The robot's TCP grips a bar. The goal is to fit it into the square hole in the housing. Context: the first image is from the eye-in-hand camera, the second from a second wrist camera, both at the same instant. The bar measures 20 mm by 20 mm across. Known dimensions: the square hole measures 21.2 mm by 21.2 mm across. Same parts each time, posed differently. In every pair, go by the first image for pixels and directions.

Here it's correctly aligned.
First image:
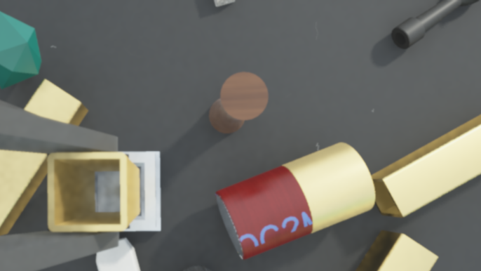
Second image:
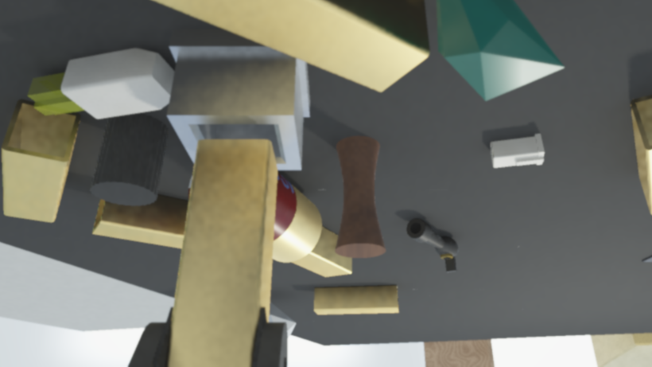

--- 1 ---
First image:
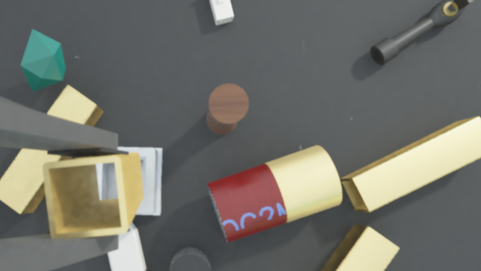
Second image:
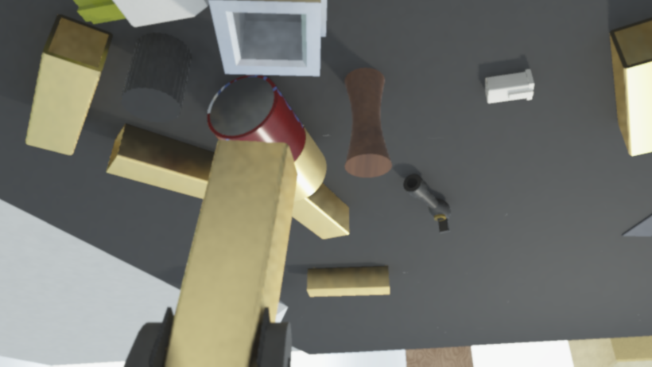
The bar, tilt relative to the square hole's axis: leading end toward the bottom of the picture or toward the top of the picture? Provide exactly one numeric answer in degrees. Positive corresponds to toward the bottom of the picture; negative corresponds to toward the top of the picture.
-6
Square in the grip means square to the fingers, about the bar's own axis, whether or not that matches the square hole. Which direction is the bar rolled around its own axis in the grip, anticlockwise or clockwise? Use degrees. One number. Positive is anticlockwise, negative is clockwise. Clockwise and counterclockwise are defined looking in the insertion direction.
5
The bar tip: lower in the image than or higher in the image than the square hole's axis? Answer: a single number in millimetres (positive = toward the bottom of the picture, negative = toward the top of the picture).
0.4
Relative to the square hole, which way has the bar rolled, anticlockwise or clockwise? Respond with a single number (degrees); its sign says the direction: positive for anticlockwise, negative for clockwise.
7

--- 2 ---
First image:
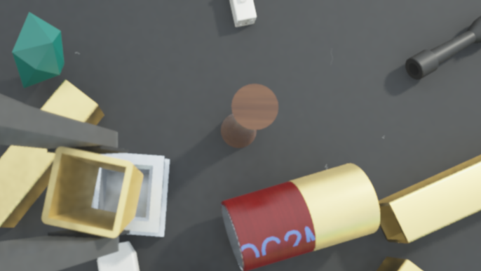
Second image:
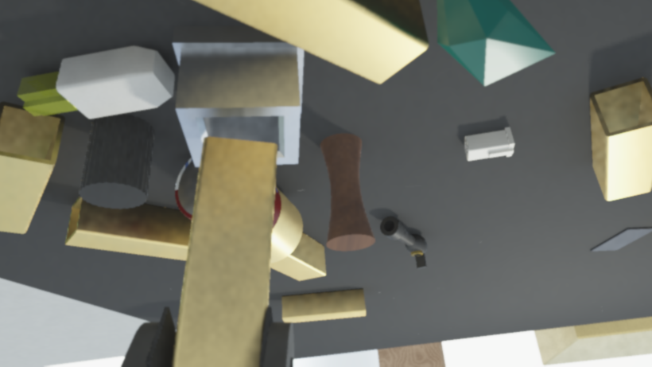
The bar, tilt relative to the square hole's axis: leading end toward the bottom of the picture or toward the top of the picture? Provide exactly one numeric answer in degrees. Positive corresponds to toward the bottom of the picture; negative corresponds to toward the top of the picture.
-5
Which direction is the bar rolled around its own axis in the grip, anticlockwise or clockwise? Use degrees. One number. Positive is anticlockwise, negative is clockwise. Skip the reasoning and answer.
-13
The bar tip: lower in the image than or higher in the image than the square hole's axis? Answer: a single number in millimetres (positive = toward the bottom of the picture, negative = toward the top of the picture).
0.7
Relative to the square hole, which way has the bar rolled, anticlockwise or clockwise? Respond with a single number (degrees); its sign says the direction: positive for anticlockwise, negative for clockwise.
-8

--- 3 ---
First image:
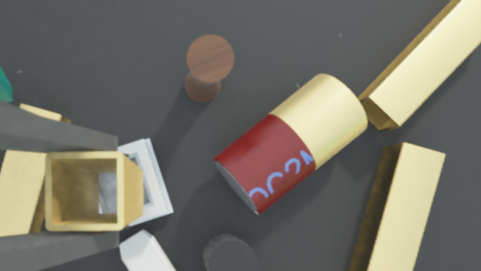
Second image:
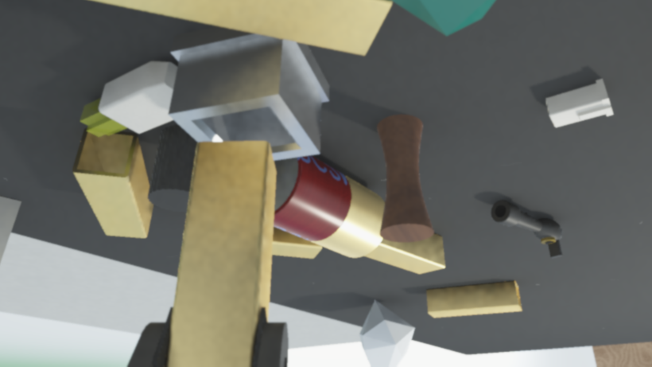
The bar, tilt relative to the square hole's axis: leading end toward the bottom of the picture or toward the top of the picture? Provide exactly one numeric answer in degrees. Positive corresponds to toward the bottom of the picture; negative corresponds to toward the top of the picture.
1
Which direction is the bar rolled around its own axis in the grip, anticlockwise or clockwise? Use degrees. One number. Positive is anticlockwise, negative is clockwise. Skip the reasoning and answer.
0
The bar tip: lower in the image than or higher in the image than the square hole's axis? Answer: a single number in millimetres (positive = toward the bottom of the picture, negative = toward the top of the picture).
2.4
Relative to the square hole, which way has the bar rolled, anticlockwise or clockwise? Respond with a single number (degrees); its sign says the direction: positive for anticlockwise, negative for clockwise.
-17

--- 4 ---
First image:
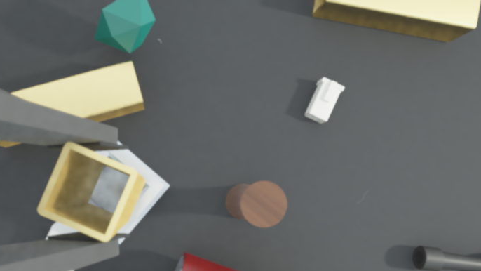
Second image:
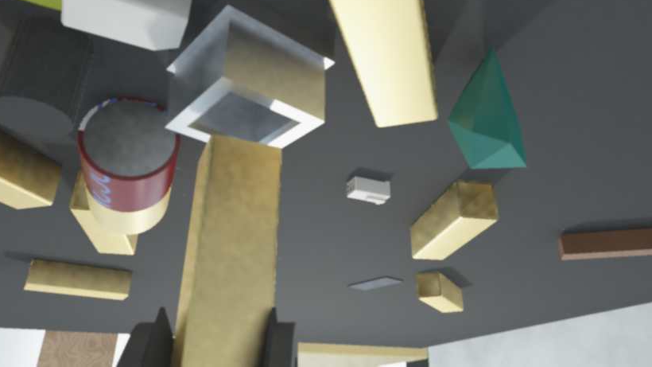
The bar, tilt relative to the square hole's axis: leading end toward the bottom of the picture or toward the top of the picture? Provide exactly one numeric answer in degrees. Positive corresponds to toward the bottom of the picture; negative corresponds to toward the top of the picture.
0
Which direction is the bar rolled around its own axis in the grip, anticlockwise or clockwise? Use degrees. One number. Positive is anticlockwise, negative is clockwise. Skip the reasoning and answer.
-24
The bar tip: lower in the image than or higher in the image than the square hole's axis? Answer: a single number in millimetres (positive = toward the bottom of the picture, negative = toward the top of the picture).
1.0
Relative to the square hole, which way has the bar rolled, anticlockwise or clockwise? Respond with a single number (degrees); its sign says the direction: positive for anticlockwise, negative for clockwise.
18
